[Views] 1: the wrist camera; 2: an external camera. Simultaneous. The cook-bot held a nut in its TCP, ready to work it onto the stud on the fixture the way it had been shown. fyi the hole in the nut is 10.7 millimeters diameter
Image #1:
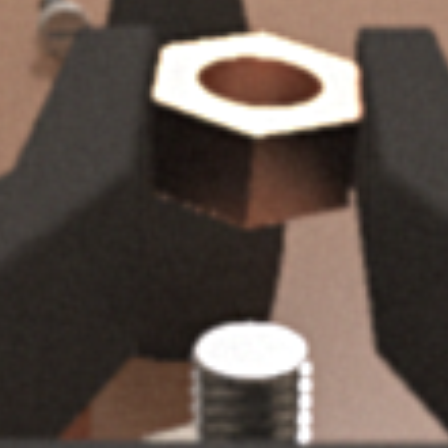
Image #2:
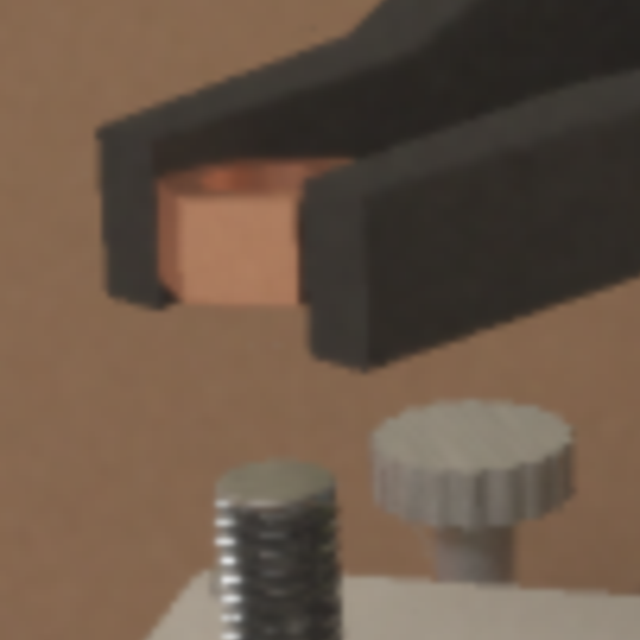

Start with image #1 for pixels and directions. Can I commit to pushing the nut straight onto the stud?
No. Swing the nut's upper end 5° to the left and 5° away from the viewer, pivoting on its lower end. Shift the nut 0.7 mm away from the viewer. Then slide it straight on.

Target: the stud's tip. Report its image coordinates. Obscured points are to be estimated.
[250, 349]

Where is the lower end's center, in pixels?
[250, 174]

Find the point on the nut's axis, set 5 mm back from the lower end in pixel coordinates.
[256, 120]

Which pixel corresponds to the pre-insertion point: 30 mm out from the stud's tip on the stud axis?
[252, 13]

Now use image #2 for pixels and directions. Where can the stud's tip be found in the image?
[275, 480]

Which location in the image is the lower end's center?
[272, 285]

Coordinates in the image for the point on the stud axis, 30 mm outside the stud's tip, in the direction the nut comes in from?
[257, 121]

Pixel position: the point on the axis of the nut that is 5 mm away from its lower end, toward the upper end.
[269, 222]

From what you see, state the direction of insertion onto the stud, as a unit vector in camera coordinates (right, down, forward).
[0.09, 0.93, 0.34]

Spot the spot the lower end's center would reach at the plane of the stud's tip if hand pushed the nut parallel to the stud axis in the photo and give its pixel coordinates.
[281, 478]

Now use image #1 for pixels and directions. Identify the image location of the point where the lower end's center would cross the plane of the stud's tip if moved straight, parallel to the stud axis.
[250, 352]
